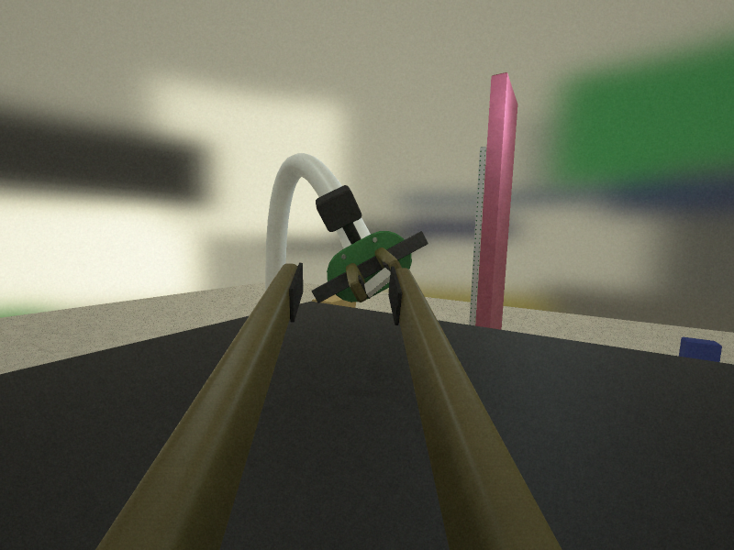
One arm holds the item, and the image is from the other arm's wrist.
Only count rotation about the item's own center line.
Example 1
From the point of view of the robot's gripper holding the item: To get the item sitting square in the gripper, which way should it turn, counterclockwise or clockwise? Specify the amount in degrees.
Counterclockwise, 11 degrees
